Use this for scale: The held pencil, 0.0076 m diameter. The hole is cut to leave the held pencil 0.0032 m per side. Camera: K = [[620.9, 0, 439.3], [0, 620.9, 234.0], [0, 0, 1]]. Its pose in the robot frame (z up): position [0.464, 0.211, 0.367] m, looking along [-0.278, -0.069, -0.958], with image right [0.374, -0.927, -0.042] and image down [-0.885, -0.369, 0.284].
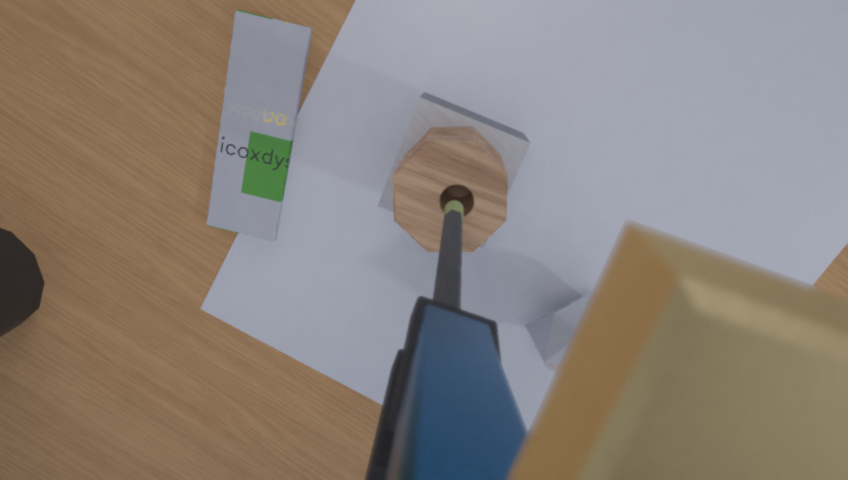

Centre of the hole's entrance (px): (456, 201)
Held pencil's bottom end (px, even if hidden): (454, 209)
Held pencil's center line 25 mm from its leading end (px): (452, 226)
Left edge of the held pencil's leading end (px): (447, 209)
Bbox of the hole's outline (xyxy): [439, 184, 474, 218]
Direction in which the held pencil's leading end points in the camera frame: [0.04, -0.28, 0.96]
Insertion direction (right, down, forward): [0.04, -0.28, 0.96]
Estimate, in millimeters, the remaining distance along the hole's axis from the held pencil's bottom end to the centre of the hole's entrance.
Unclear from nearly end-on: probably 0 to 21 mm. A look from the side would help.
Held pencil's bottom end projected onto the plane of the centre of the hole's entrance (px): (454, 208)
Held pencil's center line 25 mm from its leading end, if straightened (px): (452, 226)
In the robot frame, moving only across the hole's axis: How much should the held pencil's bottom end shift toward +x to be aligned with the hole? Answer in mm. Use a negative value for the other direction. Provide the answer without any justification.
3.0
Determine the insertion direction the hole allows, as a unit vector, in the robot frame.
[0.00, 0.00, -1.00]
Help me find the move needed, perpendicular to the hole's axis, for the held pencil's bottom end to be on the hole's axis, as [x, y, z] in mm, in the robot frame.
[3.0, 0.2, 0.0]
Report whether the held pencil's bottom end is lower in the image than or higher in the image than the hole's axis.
Lower
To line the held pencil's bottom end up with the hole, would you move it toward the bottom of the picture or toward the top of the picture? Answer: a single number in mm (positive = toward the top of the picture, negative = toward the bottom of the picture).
2.9
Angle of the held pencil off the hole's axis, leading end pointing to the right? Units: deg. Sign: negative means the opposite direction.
0
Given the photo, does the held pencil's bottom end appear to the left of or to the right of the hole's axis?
Left
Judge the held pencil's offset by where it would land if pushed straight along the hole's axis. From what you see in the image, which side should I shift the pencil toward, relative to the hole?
The right
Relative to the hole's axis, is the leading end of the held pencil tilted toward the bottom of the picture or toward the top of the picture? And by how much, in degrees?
0 deg
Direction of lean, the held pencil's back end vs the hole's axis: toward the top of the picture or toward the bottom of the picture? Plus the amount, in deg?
0 deg
